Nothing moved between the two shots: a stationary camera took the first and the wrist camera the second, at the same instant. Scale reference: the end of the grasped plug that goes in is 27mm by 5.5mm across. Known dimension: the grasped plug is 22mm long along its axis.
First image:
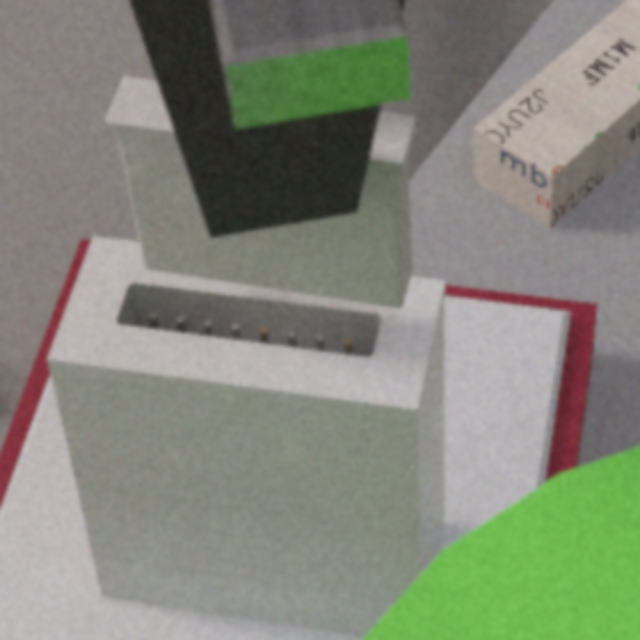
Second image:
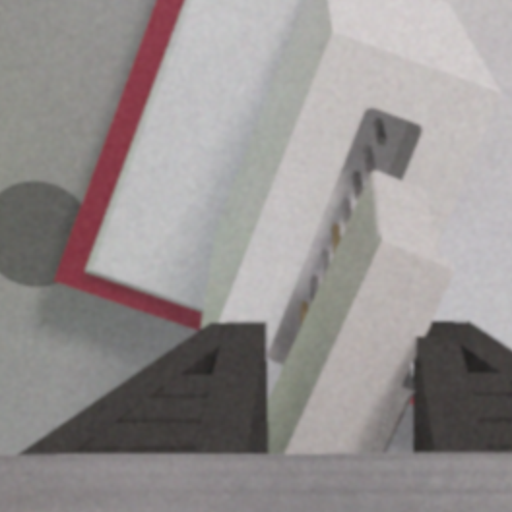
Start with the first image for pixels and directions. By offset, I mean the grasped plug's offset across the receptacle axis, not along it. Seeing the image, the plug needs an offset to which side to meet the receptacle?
The left

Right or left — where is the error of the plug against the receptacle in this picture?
Right

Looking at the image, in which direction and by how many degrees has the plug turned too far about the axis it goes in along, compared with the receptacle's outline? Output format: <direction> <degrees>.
clockwise 2

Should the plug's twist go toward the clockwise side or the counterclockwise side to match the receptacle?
counterclockwise

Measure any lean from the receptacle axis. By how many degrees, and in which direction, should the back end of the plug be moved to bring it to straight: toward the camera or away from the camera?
2°, away from the camera

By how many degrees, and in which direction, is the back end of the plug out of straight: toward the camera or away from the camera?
2°, toward the camera

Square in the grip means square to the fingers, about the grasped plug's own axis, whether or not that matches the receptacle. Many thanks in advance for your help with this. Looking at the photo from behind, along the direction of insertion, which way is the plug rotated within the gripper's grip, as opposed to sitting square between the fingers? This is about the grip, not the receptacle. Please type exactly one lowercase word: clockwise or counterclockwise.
clockwise

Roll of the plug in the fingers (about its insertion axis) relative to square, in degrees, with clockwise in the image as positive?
24°
